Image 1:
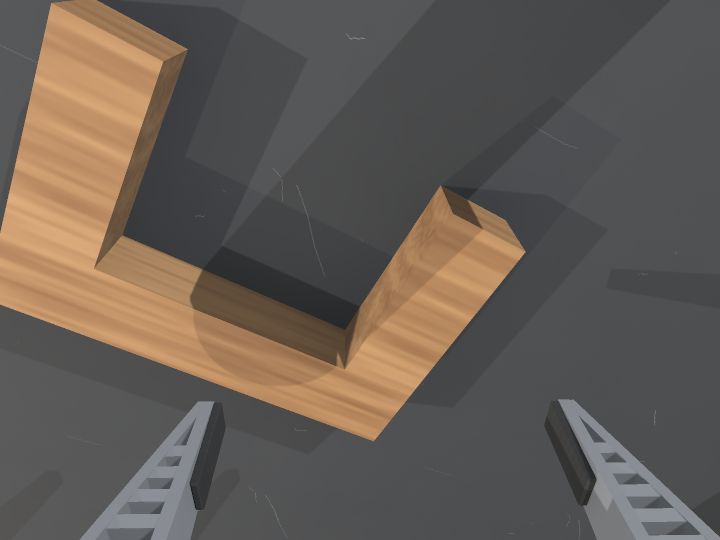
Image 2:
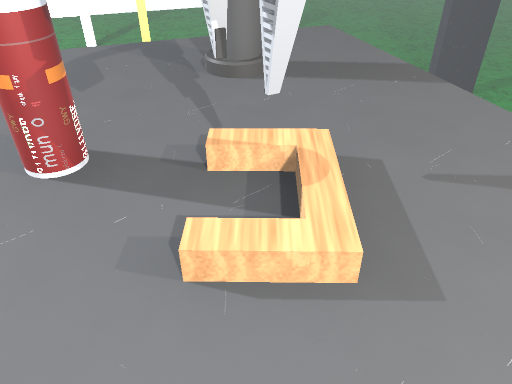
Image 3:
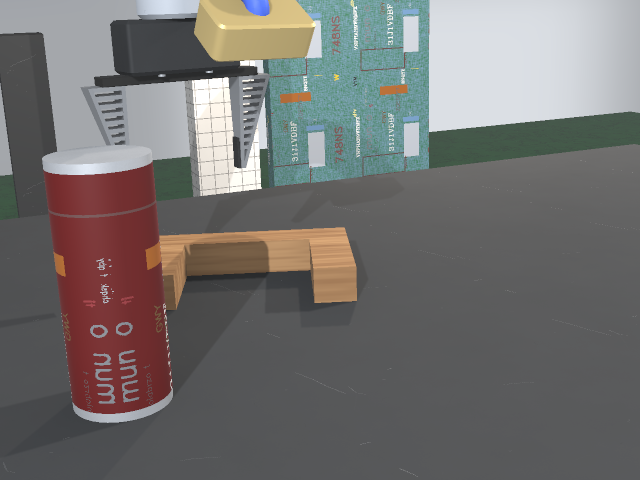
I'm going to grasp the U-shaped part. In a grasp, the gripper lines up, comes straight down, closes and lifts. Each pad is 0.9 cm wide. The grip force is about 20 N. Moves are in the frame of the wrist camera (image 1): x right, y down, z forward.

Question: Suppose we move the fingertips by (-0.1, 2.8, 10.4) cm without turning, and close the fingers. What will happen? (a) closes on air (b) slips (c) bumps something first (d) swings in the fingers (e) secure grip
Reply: b

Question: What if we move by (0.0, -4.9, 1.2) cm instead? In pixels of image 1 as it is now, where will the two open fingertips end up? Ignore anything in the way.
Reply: (236, 213) and (529, 214)

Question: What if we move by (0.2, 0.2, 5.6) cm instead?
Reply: (273, 373) and (495, 372)
